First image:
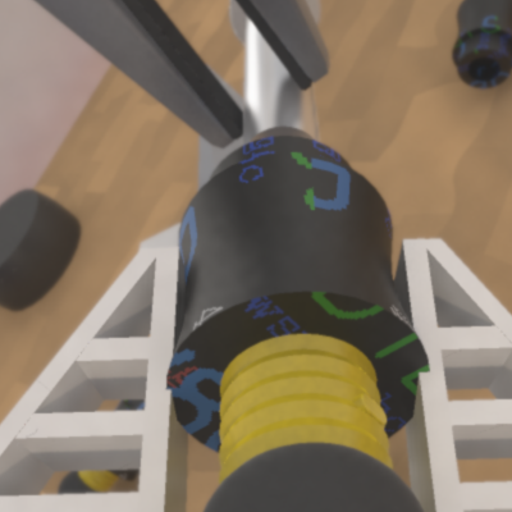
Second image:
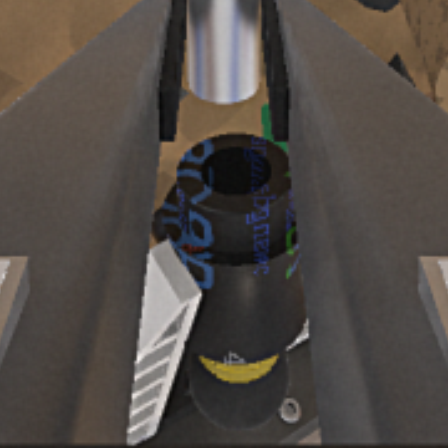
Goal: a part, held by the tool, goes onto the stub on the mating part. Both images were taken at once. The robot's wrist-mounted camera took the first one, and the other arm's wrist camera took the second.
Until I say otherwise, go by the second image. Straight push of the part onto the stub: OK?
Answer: Not yet. Move the part 2.0 mm left and 3.2 mm to the far side. Then push it straight on.
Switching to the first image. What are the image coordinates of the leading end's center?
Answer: [282, 204]
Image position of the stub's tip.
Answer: [282, 162]
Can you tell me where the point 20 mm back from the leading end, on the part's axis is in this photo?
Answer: [291, 311]
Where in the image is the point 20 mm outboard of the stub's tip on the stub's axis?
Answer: [286, 247]
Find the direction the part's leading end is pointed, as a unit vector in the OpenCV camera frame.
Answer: [-0.05, -0.67, 0.74]
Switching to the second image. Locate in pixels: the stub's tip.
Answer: [223, 81]
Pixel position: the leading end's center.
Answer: [235, 170]
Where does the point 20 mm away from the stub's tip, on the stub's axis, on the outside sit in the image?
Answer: [223, 177]
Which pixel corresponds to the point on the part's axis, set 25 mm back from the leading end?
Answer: [237, 279]
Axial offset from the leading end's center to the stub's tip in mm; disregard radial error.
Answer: 15.9 mm
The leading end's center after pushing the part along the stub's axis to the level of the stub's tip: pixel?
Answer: [236, 93]
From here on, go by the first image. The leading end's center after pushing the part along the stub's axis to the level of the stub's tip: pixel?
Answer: [279, 139]
